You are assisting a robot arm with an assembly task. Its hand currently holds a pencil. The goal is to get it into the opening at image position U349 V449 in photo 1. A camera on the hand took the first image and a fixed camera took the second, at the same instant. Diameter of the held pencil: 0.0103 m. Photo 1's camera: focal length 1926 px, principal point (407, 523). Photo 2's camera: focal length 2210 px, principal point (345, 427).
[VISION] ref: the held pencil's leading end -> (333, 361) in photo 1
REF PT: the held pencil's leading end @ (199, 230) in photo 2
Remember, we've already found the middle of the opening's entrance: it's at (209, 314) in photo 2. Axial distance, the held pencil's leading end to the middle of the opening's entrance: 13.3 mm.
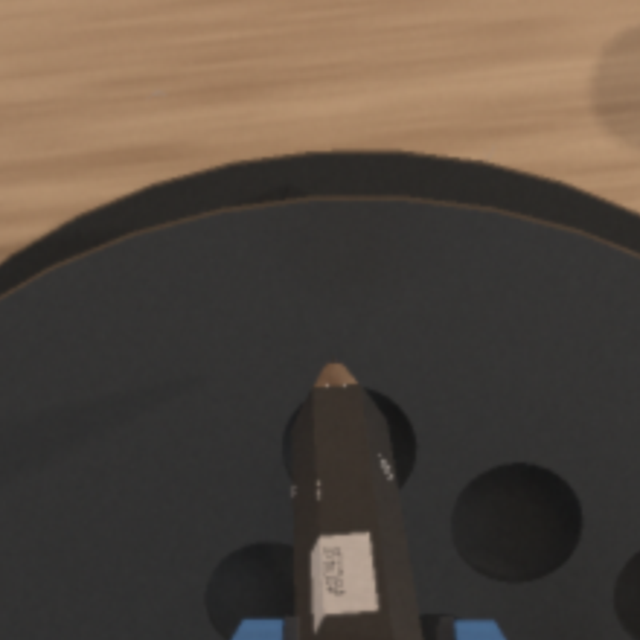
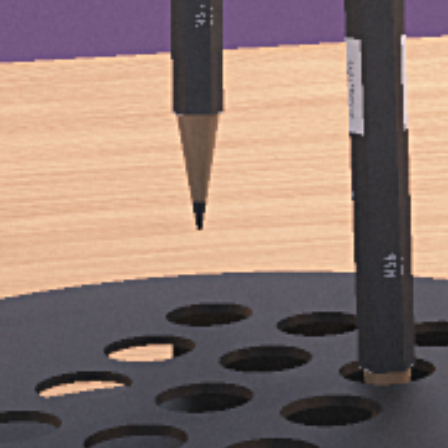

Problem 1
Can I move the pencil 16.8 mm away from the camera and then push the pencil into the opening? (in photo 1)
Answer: Not yet. Tilt the pencil's tail end 2 degrees left and 3 degrees away from the camera, pivoting on its leading end. Then make that move, and slide it straight in.
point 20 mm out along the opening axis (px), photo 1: (347, 513)
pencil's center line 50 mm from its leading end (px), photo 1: (347, 512)
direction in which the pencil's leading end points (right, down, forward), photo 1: [-0.06, -0.37, 0.93]
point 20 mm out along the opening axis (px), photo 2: (203, 216)
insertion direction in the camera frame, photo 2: [0.04, 0.95, 0.32]
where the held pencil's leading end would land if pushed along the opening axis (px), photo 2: (203, 292)
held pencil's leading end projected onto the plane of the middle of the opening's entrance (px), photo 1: (335, 324)
